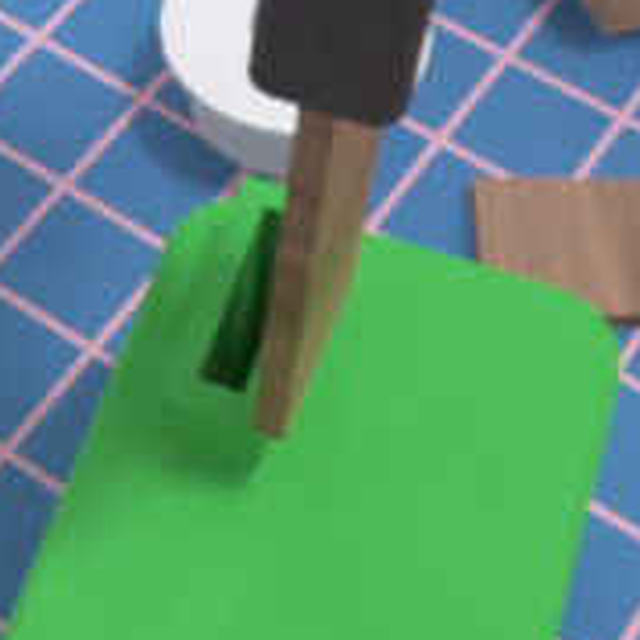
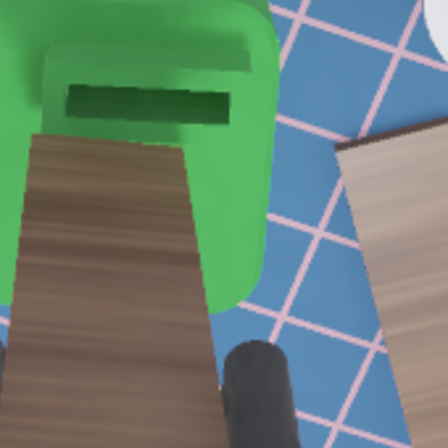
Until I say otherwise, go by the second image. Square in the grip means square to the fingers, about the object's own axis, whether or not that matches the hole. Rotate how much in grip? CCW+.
+4°
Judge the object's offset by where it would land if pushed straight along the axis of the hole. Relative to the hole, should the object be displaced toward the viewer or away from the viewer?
Toward the viewer
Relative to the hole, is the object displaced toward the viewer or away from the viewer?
Away from the viewer
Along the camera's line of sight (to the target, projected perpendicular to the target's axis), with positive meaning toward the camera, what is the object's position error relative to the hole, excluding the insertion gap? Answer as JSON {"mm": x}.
{"mm": -8}
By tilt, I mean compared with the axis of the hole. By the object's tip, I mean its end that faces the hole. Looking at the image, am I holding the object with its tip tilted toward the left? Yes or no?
Yes
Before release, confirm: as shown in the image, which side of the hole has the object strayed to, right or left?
Left
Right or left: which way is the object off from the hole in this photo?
It's off to the left.
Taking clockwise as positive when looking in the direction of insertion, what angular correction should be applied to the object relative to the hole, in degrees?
-4°
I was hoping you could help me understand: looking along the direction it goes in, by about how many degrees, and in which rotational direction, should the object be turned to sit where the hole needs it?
4° counterclockwise
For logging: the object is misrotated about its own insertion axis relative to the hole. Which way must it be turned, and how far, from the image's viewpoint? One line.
counterclockwise 4 degrees
